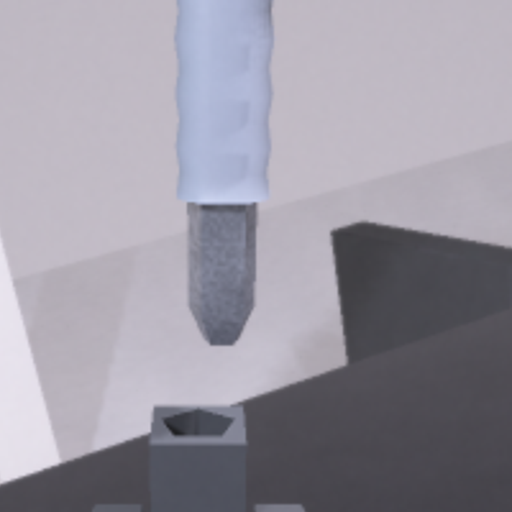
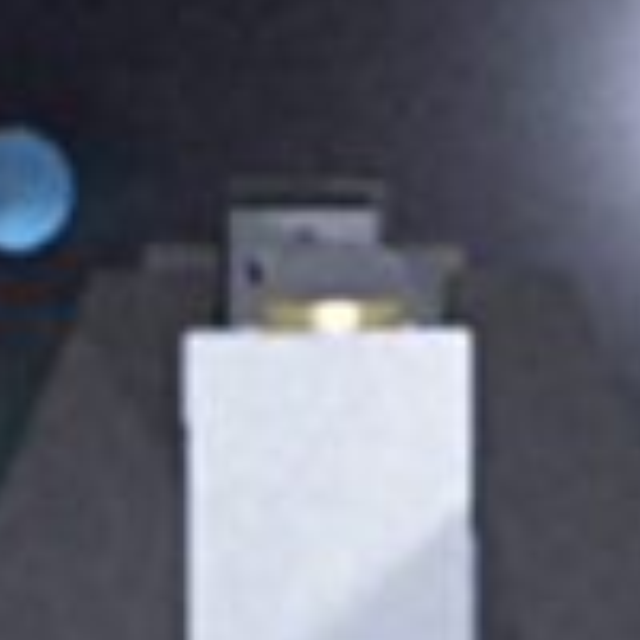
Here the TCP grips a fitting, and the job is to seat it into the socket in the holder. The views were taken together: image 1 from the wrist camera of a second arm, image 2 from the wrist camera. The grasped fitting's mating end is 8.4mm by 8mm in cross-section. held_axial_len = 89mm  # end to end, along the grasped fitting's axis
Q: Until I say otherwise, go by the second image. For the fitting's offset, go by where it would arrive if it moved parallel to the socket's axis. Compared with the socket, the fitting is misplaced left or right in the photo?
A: Right
